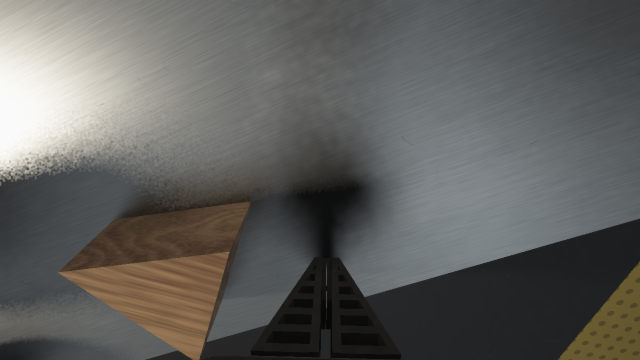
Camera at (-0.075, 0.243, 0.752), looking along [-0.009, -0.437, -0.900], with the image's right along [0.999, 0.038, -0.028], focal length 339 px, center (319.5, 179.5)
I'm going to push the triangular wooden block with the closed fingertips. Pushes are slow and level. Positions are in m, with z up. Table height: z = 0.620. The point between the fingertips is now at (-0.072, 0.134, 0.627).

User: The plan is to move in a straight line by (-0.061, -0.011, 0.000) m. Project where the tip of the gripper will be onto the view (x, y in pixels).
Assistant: (201, 283)

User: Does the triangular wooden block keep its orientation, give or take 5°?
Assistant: No.

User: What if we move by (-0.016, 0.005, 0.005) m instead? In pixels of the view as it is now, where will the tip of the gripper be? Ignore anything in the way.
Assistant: (291, 270)

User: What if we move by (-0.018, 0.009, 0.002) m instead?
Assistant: (289, 257)
